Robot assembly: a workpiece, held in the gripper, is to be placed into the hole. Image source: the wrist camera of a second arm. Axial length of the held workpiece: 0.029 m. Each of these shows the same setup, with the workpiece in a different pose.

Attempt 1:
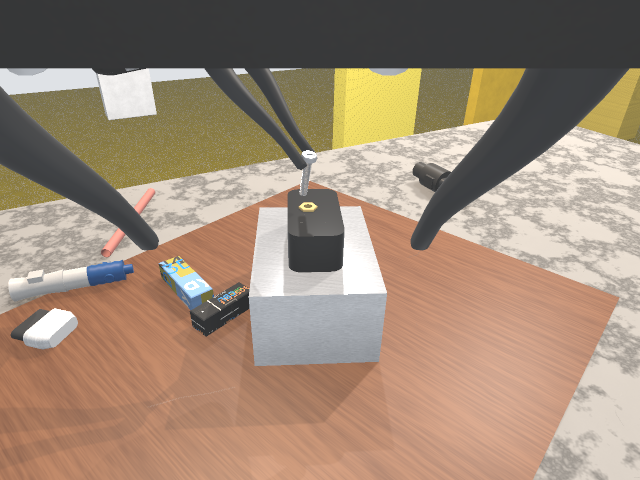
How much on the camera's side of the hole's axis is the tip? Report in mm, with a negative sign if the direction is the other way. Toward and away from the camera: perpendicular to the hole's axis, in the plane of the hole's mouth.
1.1

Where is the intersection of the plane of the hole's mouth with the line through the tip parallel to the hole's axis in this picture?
(303, 206)

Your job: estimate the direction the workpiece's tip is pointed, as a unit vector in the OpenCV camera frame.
[-0.16, 0.74, 0.66]

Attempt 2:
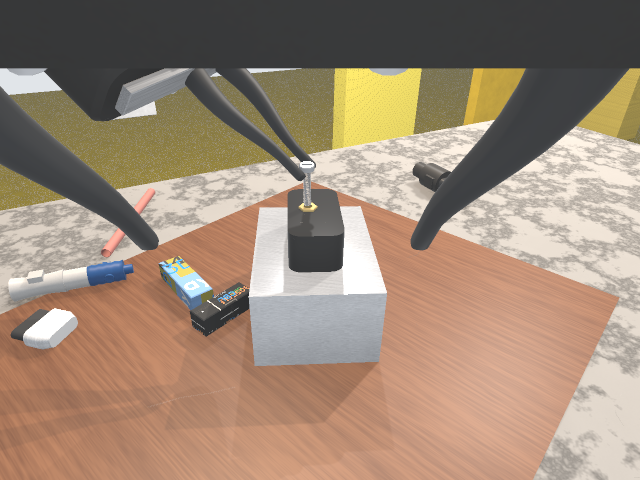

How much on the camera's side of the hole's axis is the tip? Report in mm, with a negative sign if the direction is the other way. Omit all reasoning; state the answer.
-1.3

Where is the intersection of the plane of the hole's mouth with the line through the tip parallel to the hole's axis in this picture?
(307, 205)

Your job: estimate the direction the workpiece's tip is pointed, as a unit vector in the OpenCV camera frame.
[0.00, 0.78, 0.62]

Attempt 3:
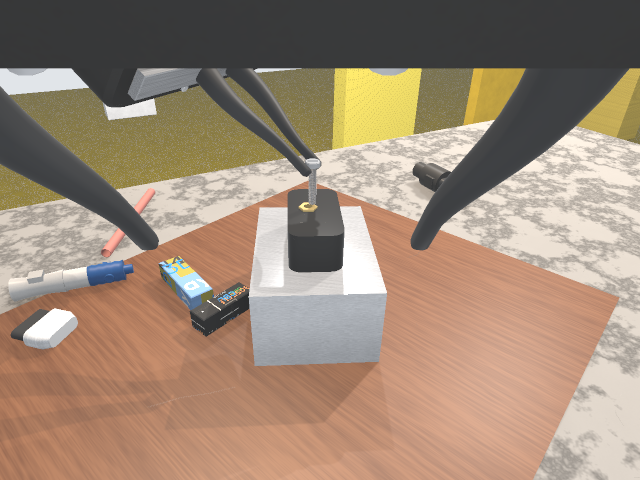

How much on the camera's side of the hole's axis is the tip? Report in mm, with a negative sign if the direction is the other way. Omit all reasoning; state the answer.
-1.6

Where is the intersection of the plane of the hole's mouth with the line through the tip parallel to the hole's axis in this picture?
(312, 205)

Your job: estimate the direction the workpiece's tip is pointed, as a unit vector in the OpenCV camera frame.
[-0.01, 0.85, 0.52]

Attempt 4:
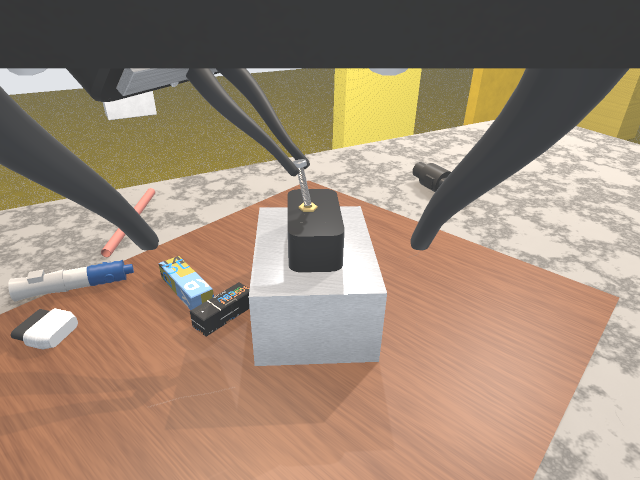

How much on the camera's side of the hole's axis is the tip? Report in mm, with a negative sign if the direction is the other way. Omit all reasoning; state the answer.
-0.1

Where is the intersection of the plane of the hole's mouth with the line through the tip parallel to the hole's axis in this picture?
(307, 206)

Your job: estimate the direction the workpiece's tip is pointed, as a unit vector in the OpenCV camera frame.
[0.19, 0.90, 0.39]

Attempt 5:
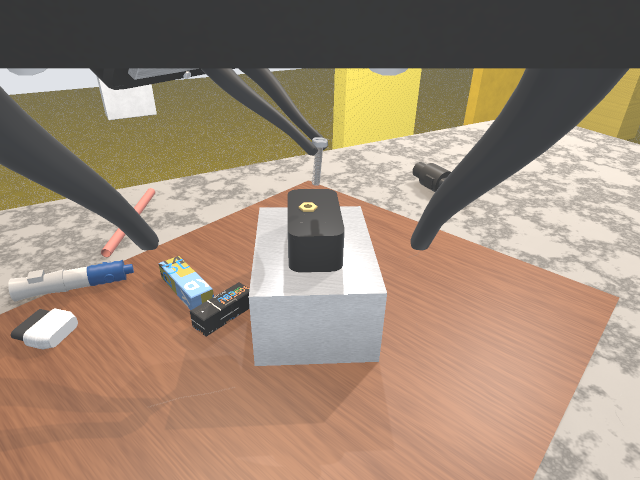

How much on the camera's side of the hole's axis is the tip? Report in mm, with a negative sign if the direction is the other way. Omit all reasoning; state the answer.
-0.3

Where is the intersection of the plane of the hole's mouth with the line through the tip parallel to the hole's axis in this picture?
(315, 205)

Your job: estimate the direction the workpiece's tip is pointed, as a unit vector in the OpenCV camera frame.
[-0.09, 0.85, 0.52]

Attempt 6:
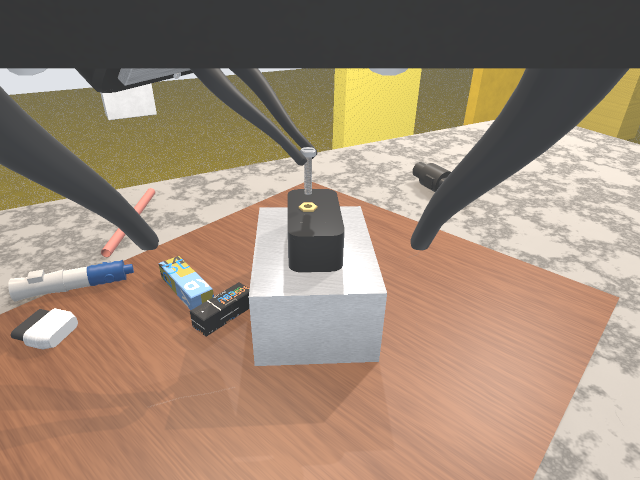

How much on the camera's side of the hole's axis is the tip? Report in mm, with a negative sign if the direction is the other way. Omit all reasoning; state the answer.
0.0

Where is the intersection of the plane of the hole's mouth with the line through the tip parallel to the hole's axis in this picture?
(308, 206)

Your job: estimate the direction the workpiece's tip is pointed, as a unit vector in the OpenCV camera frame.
[-0.01, 0.85, 0.52]

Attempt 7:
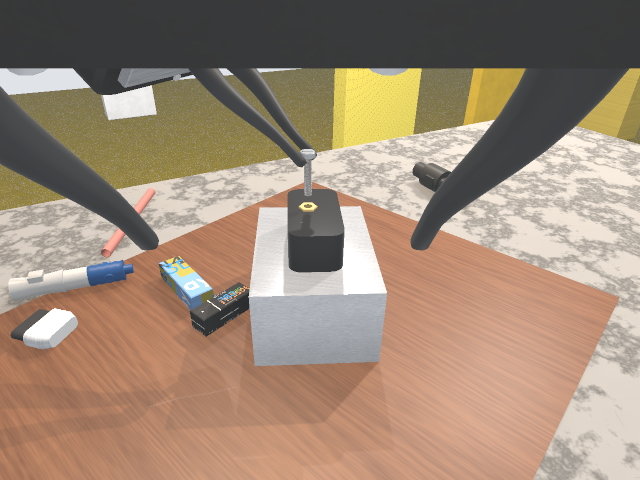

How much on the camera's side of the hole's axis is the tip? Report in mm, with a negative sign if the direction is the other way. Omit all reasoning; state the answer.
-0.1

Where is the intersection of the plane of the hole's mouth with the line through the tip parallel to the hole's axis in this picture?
(308, 206)

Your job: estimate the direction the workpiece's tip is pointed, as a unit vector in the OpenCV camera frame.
[0.00, 0.85, 0.52]

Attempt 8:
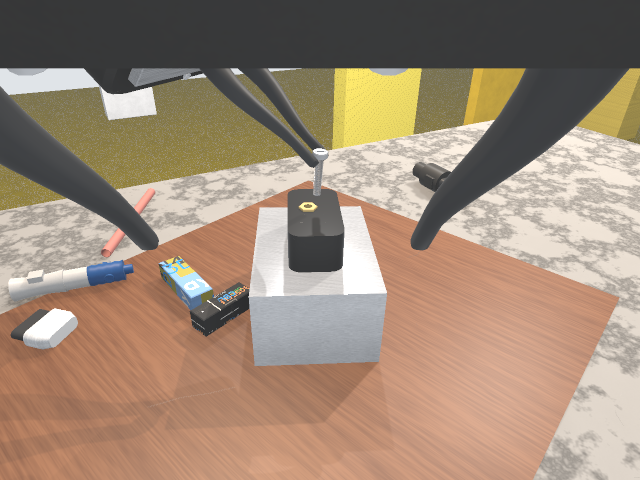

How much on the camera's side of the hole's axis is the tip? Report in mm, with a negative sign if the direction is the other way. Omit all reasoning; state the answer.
2.7

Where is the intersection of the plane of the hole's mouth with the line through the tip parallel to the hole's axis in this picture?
(316, 208)

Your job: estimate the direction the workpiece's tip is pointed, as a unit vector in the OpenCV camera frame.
[-0.08, 0.81, 0.58]
